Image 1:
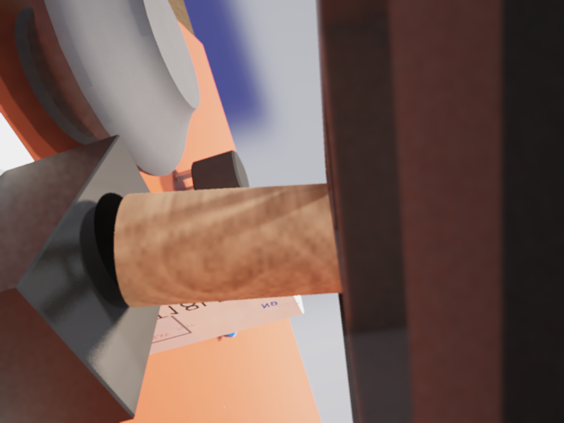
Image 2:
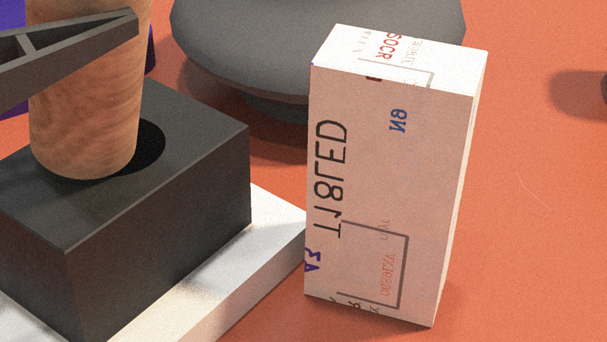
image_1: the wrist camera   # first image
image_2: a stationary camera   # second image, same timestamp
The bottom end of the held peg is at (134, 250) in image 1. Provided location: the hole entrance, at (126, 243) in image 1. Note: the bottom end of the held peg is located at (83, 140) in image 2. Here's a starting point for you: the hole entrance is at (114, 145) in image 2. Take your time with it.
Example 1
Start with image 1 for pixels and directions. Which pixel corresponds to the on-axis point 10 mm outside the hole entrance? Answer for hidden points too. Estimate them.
(159, 233)

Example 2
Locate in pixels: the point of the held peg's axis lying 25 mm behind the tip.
(231, 243)

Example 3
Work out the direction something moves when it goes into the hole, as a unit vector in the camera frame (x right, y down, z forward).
[-0.96, 0.28, 0.09]

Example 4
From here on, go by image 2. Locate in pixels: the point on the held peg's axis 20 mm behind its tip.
(85, 88)

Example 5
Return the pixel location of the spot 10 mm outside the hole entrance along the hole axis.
(110, 117)

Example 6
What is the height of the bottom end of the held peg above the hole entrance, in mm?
5.7

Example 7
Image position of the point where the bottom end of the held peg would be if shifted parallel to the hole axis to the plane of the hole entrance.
(86, 155)

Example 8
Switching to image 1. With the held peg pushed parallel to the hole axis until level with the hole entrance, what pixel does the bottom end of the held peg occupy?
(113, 255)

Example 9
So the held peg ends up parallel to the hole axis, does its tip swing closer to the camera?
No

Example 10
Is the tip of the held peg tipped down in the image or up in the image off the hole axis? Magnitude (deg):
13.0 degrees up

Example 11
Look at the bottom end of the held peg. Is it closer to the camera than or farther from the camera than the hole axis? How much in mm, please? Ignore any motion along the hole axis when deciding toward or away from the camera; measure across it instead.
8.4 mm closer

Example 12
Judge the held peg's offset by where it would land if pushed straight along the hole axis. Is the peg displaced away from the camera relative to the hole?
No
